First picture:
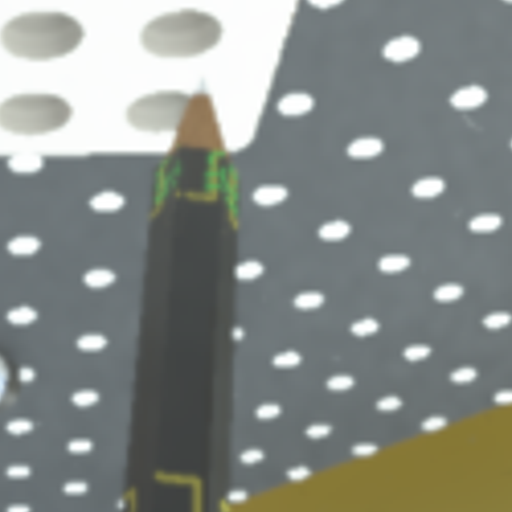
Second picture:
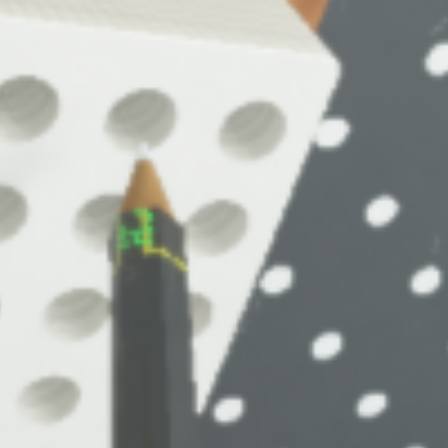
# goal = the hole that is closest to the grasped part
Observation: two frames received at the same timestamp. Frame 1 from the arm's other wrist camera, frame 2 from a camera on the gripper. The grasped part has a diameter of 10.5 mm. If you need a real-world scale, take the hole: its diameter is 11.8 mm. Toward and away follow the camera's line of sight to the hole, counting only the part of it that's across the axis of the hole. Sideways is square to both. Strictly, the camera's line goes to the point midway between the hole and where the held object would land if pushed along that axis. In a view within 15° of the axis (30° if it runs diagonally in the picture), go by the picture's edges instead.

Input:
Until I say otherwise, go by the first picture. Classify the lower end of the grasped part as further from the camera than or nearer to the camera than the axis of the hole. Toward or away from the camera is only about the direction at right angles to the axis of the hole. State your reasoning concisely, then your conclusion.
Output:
The first picture: leading end at [202, 78], hole at [181, 35]
The second picture: leading end at [143, 145], hole at [141, 121]
Let g be the gap along the axis, d the offset away from the first picture's camera, and s the offset to the right in the first picture
s ≈ 2.0 mm
In the first picture it looks 6.0 mm out along the axis: 0.81 g + 0.58 d = 6.0
In the second picture it looks -1.4 mm across the axis (right is positive): 0.89 d + 0.46 s = -1.4
Solving: g = 9.3 mm, d = -2.6 mm
Final answer: nearer
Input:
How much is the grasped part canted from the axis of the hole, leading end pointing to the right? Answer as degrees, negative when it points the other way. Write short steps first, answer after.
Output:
Leading end at [202, 78]
50 mm back along its center line: [183, 397]
If it were straight, that would be at [257, 452]
The difference has a component of 64.5 px to the left
At about 9.33 px/mm, that's 64.5 / 9.33 = 6.9 mm
Its back end leans asin(6.9 / 50) = 8° that way, so its leading end points to the right
Final answer: 8
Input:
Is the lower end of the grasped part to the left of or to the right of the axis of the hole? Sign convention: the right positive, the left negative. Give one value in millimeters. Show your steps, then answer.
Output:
Leading end at [202, 78], hole at [181, 35]
Gap along the axis ≈ 9.3 mm
Pushed straight in, it lands at [194, 21]
Its miss has a component of 14.8 px to the right
Scale that way ≈ 7.37 px/mm
Offset = 14.8 / 7.37 = 2.0 mm
Final answer: 2.0
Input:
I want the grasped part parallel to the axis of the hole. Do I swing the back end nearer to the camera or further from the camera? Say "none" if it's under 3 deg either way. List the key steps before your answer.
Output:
If it were straight, the grasped part would be seen about 56° from end-on
It's seen about 42° from end-on
Its back end leans 56 - 42 = 14° nearer to the camera, so its leading end points further from the camera
Final answer: further
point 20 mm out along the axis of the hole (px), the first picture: [198, 160]
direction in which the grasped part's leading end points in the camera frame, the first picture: [0.08, -0.62, 0.78]
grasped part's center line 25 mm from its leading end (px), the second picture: [148, 273]
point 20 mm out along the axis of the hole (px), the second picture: [182, 197]
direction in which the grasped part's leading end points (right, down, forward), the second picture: [-0.02, -0.64, 0.77]
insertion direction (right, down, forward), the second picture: [-0.29, -0.52, 0.81]
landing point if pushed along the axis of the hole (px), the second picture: [125, 112]
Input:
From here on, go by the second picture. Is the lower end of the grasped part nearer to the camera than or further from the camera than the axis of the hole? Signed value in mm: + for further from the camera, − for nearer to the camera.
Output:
-3.0
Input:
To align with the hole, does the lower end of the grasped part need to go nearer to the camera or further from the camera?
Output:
further
